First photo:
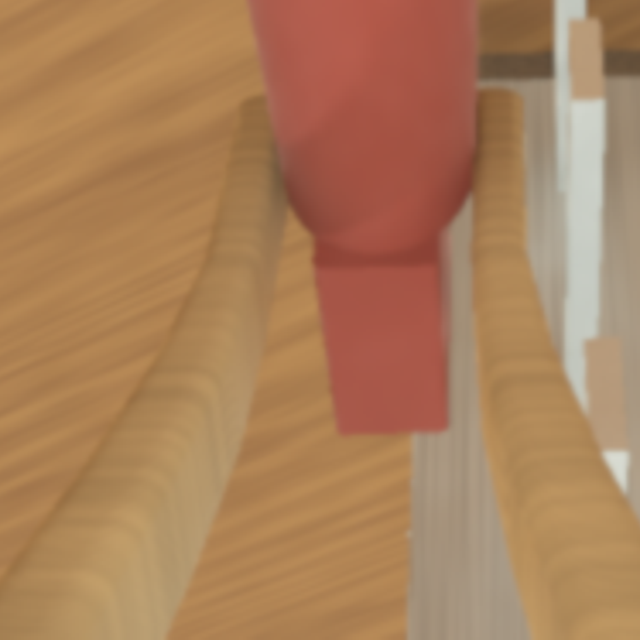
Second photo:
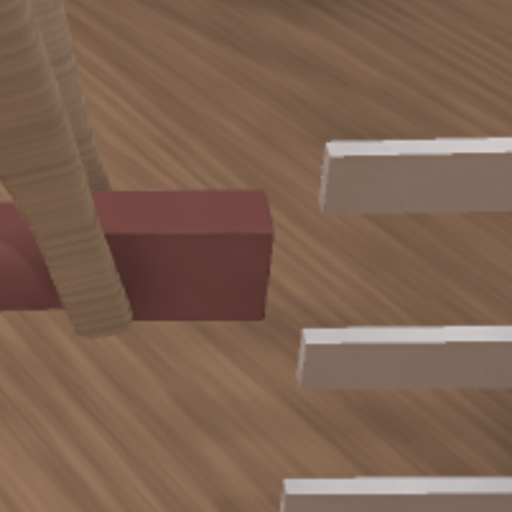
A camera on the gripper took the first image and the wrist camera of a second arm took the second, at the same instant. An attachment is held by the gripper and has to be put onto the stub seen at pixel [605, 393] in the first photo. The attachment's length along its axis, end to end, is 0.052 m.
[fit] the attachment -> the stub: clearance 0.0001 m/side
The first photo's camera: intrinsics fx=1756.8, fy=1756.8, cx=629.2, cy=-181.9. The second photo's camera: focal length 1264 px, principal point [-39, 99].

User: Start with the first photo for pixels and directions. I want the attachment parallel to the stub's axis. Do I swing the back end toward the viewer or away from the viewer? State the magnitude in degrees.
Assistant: Away, 1°
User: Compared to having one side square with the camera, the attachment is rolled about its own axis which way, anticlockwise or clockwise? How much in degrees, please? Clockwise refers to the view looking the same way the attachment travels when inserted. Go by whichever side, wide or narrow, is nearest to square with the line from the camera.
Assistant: Clockwise, 7°
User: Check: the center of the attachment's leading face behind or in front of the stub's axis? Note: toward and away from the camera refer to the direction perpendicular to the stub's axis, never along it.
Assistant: In front
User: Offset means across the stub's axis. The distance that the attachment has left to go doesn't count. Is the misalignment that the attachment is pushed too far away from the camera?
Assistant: No
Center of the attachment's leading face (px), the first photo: [396, 341]
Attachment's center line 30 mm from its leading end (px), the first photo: [373, 93]
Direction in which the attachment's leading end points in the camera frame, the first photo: [-0.04, 0.74, 0.67]
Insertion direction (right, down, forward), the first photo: [-0.03, 0.75, 0.66]
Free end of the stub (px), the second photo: [324, 178]
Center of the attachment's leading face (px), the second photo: [264, 255]
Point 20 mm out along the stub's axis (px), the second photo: [177, 182]
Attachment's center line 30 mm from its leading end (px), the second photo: [28, 256]
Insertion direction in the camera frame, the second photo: [1.00, -0.03, -0.08]
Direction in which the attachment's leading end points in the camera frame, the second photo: [1.00, -0.01, -0.08]
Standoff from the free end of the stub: 10.5 mm
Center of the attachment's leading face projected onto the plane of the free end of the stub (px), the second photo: [348, 254]
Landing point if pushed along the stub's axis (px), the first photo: [404, 413]
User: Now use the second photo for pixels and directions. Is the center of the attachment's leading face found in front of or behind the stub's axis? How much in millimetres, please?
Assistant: In front, 13.0 mm
